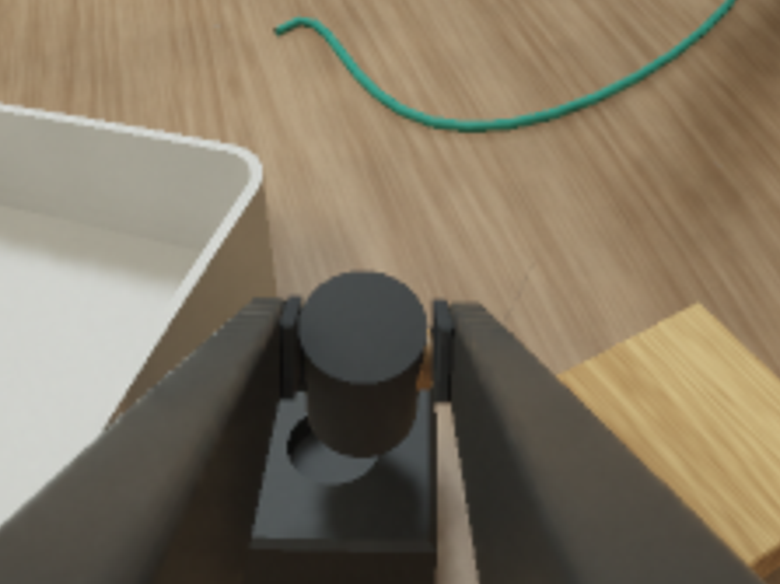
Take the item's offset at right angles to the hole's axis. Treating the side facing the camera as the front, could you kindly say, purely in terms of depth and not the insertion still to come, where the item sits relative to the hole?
In front of it
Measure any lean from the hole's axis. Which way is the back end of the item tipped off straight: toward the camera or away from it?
The back end is tipped toward the camera.
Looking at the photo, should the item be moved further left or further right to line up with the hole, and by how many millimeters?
Further left, 5.0 mm
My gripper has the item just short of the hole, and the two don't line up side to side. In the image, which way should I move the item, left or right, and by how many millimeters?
Left, 5.0 mm
